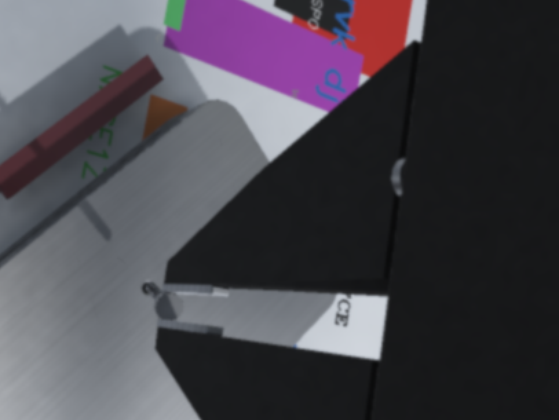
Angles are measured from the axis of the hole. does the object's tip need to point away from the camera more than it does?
no

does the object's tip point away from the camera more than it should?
yes

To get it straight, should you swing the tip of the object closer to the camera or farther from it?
closer

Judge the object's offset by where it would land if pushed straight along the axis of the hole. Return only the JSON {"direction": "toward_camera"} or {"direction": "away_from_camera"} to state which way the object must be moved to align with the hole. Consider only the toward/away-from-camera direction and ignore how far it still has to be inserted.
{"direction": "away_from_camera"}

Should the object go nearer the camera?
No

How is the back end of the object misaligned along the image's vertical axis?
Tilted down

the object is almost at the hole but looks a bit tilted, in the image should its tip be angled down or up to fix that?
its tip should be angled down.

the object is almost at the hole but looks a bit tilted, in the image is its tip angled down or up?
its tip is angled up.
